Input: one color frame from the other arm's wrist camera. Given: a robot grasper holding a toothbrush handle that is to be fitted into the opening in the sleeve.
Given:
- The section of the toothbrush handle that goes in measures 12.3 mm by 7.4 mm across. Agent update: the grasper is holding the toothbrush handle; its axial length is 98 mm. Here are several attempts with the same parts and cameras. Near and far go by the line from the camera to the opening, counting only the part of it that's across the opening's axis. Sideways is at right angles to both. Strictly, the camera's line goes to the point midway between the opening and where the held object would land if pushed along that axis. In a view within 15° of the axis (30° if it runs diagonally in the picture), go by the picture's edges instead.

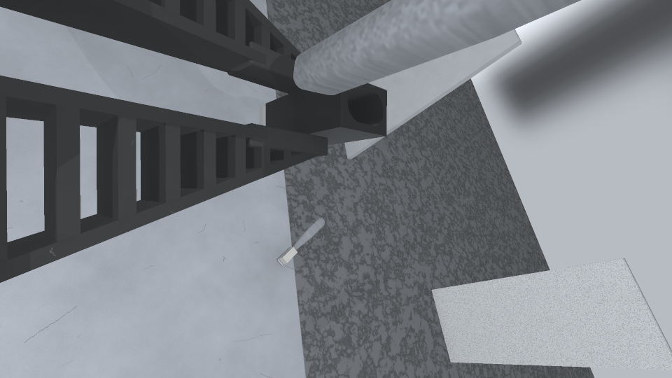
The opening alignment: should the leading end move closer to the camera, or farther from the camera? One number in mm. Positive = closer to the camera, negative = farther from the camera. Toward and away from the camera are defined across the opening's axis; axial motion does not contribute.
-16.8

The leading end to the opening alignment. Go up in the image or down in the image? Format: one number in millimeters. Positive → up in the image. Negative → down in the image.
-9.8

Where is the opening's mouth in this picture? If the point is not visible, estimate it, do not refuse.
(366, 106)

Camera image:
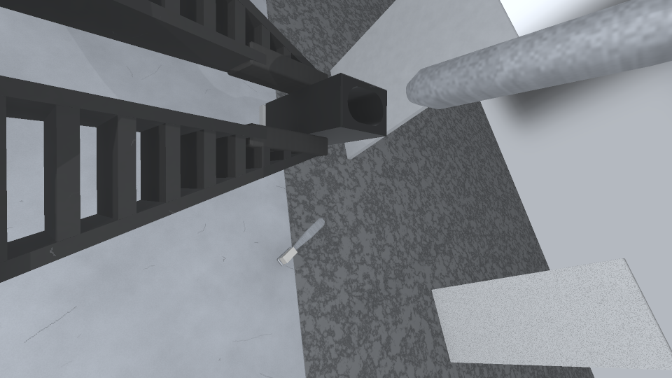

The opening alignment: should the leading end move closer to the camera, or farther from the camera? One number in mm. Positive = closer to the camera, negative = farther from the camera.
0.0

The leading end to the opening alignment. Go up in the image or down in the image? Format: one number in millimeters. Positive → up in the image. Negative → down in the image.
0.0

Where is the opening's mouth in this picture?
(366, 106)

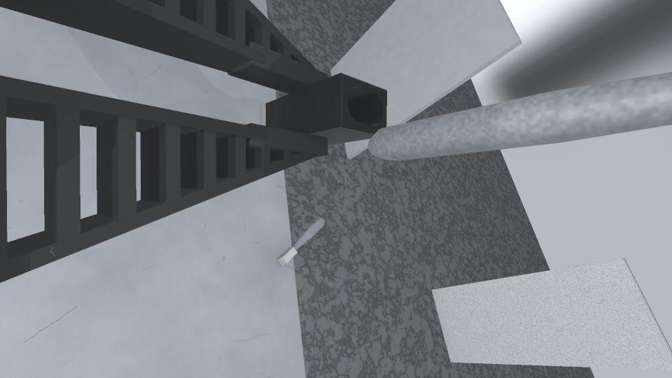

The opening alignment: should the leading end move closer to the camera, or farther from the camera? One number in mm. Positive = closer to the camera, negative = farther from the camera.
-3.1

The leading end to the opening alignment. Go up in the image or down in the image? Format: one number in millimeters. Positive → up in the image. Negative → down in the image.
10.5

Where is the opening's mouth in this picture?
(366, 106)

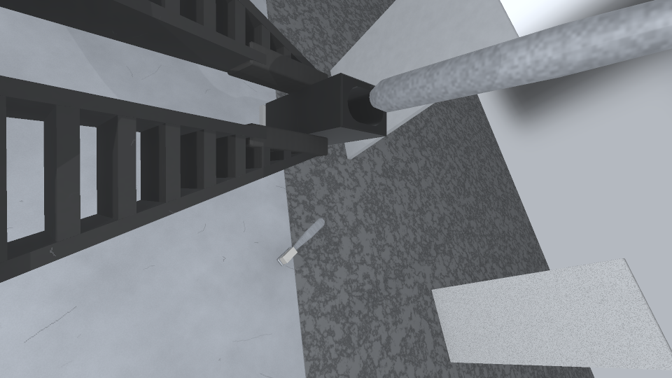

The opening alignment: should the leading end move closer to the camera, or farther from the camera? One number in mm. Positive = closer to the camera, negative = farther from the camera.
-0.5

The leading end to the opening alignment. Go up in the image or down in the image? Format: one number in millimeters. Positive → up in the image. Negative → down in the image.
-1.5

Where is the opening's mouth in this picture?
(366, 106)

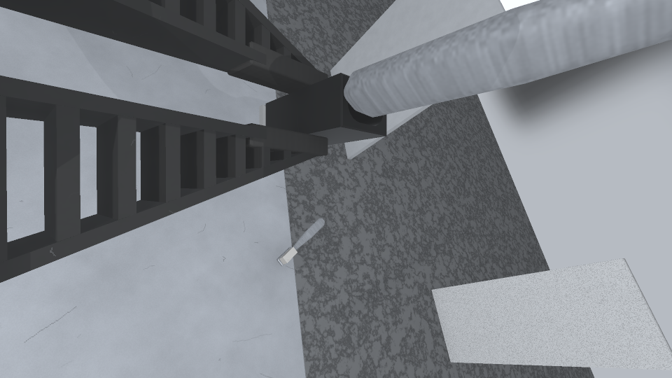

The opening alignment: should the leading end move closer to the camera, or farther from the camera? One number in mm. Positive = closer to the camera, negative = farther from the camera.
-4.3

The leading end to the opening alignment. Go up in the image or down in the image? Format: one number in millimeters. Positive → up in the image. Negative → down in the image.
-2.9

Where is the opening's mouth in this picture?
(366, 106)

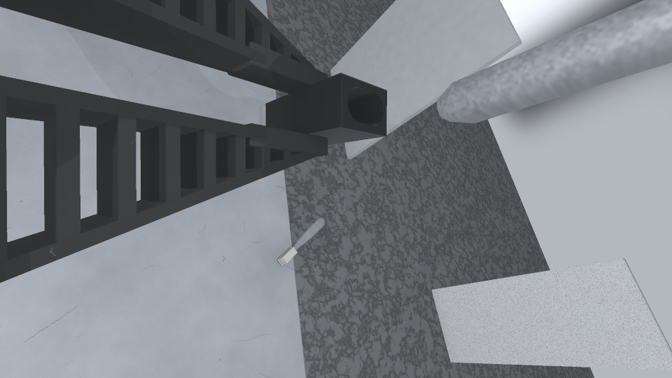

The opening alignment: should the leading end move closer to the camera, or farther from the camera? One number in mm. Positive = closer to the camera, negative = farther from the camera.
0.1

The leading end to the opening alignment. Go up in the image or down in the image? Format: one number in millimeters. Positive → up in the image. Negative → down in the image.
4.8

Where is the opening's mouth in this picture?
(366, 106)

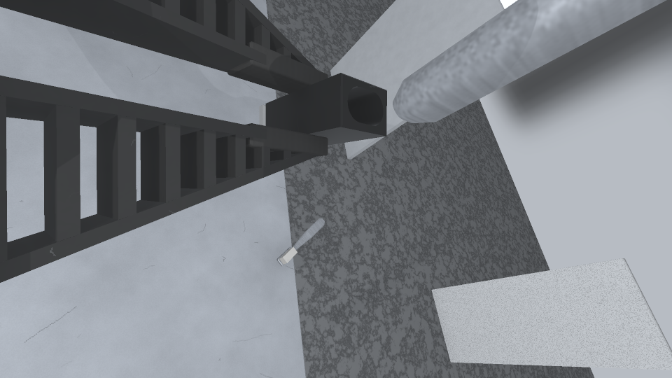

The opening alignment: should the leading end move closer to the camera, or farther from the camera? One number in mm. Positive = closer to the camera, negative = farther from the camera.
-9.6

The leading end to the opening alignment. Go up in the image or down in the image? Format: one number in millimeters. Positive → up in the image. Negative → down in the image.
3.0

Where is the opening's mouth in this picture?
(366, 106)

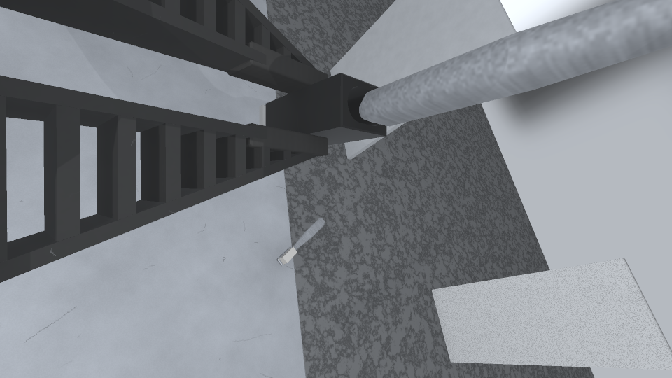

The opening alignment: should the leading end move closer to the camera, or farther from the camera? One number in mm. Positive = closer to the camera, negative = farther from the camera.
0.0

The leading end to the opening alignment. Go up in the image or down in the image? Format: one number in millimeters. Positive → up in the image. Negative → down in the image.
1.7

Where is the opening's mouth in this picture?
(366, 106)
